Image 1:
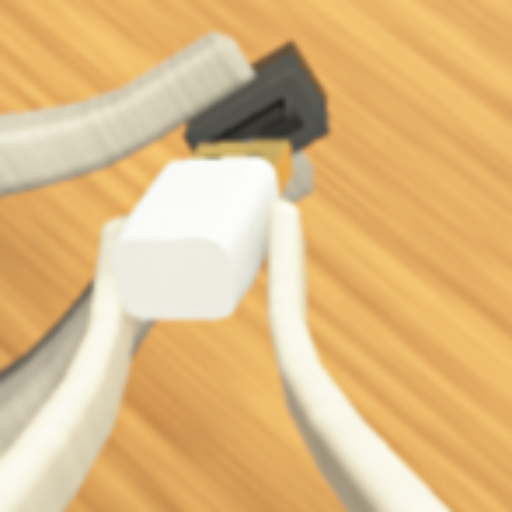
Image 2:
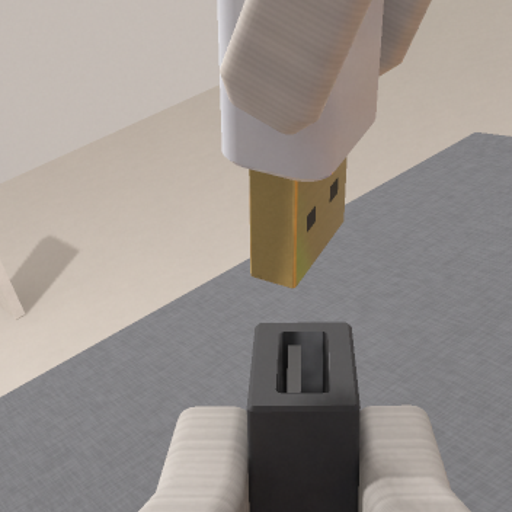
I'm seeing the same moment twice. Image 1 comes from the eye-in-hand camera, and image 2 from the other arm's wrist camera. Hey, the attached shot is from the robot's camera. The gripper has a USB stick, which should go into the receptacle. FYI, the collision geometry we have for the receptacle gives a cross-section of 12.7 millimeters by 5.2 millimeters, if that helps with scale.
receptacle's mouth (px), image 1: (256, 134)
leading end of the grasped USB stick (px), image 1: (246, 158)
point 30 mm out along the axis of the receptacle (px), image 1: (248, 196)
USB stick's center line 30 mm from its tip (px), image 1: (180, 266)
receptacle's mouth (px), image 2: (303, 360)
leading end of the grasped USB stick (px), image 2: (299, 248)
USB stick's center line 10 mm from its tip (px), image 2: (300, 157)
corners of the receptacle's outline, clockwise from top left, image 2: (278, 331), (327, 331), (331, 393), (275, 393)
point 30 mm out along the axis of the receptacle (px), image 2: (302, 60)
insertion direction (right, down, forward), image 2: [0.00, 0.95, 0.32]
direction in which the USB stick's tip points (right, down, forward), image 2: [-0.03, 0.83, 0.55]
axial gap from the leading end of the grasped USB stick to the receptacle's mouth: 12.3 mm
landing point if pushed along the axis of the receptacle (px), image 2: (299, 364)
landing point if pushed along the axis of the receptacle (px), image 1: (249, 134)
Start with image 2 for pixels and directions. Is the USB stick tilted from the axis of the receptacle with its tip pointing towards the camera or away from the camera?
away
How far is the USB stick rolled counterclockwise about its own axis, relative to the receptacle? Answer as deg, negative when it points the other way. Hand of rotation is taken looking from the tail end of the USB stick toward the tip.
-23.9
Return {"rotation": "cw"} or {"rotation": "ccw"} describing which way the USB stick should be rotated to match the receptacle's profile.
{"rotation": "ccw"}
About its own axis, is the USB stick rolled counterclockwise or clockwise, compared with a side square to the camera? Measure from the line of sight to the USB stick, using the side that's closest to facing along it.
clockwise
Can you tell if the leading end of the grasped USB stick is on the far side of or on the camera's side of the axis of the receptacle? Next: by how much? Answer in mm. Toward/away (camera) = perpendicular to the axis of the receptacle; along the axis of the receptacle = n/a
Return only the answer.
camera's side, 0.8 mm
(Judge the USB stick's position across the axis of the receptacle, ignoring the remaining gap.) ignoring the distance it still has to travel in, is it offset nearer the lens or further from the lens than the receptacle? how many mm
nearer the lens, 0.8 mm
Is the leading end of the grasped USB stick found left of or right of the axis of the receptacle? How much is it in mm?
left, 0.4 mm
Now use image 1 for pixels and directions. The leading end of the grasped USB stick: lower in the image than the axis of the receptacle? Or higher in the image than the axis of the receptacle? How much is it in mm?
lower, 0.1 mm
